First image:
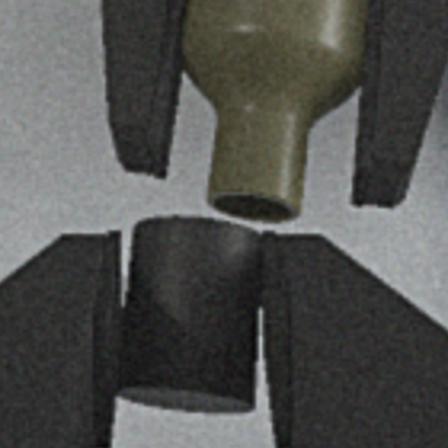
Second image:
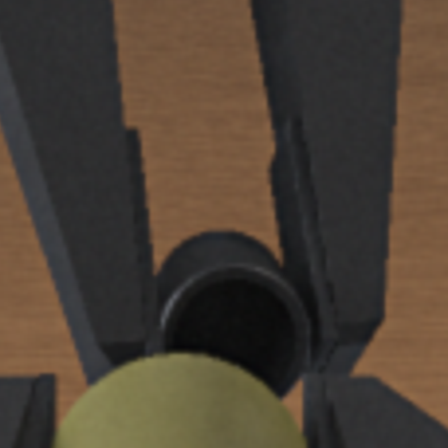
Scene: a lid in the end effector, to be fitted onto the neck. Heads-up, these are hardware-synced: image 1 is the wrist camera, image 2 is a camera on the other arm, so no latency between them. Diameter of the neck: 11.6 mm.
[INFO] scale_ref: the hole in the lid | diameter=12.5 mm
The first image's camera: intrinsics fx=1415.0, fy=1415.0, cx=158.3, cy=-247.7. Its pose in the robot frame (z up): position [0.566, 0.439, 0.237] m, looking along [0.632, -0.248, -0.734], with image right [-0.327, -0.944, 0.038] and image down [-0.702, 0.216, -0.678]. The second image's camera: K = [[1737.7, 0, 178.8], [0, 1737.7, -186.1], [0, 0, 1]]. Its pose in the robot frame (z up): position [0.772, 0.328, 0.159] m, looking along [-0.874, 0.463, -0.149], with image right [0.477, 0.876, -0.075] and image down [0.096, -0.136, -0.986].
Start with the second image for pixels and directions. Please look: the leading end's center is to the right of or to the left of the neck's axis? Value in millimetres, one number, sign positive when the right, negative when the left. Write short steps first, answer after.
Leading end at (234, 341), neck at (179, 416)
Gap along the axis ≈ 5.4 mm
Pushed straight on, it lands at (236, 358)
Its miss has a component of 60.2 px to the right
Scale that way ≈ 10.32 px/mm
Offset = 60.2 / 10.32 = 5.8 mm
=> 5.8

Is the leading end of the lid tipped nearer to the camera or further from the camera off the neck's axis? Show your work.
Leading end at (234, 341)
10 mm back along its center line: (226, 316)
If it were straight, that would be at (231, 312)
The difference has a component of 3.5 px further from the camera
At about 9.46 px/mm, that's 3.5 / 9.46 = 0.4 mm
Its tail end leans asin(0.4 / 10) = 2° that way, so its leading end points nearer to the camera
=> nearer

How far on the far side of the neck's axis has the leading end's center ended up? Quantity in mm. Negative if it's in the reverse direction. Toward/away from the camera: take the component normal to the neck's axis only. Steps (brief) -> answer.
The second image: leading end at (234, 341), neck at (179, 416)
The first image: leading end at (198, 232), neck at (253, 208)
Let g be the gap along the axis, d the offset away from the second image's camera, and s the offset to the right in the second image
s ≈ 5.8 mm
In the second image it looks 7.0 mm out along the axis: 0.33 g - 0.94 d + 0.05 s = 7.0
In the first image it looks 3.6 mm out along the axis: 0.96 g + 0.29 d = 3.6
Solving: g = 5.3 mm, d = -5.3 mm
=> -5.3
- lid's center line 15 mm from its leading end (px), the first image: (187, 373)
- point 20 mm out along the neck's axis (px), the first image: (231, 386)
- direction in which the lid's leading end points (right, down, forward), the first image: [0.10, -0.84, 0.53]
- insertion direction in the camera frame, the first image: [0.16, -0.81, 0.56]
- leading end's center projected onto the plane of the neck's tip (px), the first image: (205, 186)
